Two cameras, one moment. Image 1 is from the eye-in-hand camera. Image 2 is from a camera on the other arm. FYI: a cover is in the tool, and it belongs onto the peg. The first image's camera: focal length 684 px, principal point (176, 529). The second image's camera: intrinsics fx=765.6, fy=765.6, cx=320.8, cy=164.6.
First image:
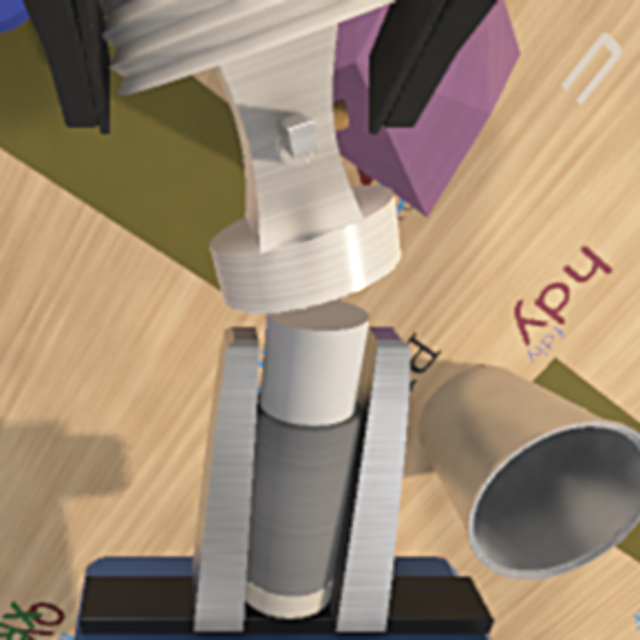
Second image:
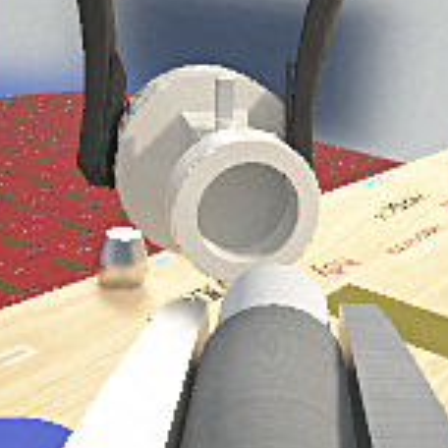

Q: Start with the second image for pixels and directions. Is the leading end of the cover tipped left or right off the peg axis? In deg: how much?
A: 17 deg right
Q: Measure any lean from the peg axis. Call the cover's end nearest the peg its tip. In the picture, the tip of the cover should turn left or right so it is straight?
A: left
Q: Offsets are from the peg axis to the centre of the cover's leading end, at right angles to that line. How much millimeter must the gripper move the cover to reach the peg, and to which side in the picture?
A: 6.3 mm to the right
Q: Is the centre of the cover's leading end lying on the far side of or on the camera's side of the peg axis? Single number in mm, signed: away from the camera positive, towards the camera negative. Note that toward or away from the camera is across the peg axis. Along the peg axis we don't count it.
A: -15.7
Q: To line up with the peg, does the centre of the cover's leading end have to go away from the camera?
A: Yes
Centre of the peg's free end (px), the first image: (317, 313)
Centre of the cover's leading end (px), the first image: (309, 276)
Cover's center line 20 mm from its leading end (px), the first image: (286, 151)
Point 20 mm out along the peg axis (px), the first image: (330, 206)
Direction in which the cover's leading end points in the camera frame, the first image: [0.29, 0.78, 0.55]
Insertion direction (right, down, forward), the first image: [0.00, 0.81, 0.59]
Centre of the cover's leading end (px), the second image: (249, 213)
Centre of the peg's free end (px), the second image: (274, 314)
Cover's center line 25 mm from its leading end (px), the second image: (222, 179)
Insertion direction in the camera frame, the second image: [0.04, 0.26, -0.96]
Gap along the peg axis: 11.8 mm
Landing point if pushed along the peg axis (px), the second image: (246, 234)
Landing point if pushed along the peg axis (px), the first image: (301, 342)
